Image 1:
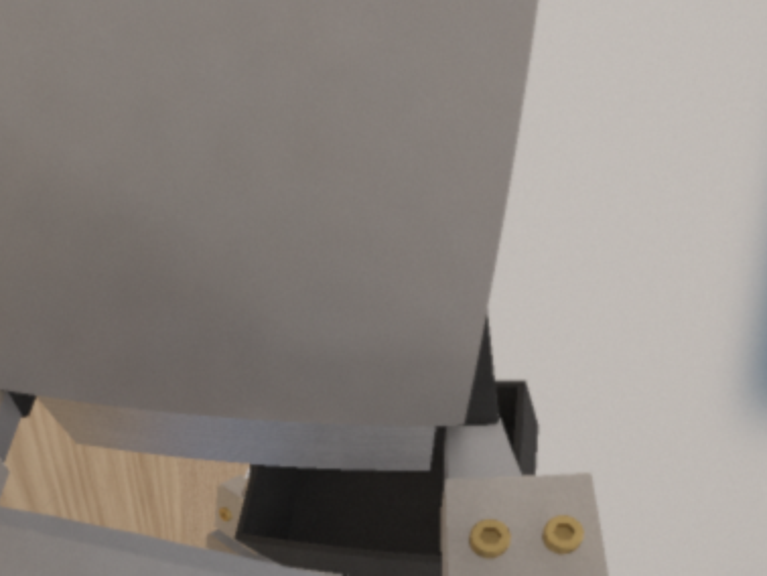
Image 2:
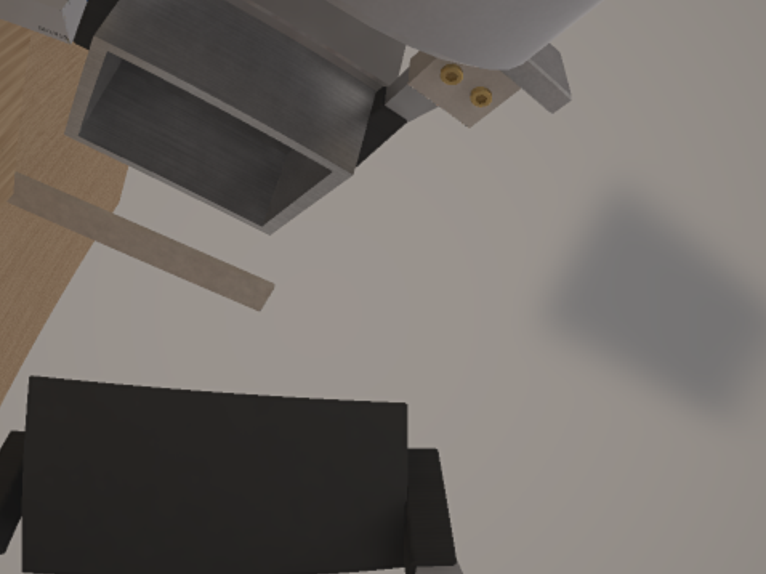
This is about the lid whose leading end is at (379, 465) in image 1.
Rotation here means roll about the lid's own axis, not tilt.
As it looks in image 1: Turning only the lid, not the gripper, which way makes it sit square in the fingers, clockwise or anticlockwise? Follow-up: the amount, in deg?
clockwise, 24 degrees
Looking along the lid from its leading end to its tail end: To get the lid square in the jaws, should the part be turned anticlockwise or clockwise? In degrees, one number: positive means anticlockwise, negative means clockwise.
-24
